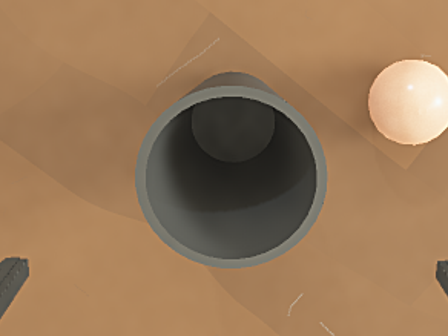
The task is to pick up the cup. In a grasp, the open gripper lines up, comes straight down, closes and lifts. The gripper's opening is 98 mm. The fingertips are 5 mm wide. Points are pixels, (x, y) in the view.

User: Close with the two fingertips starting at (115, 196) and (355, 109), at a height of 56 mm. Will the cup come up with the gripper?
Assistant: Yes
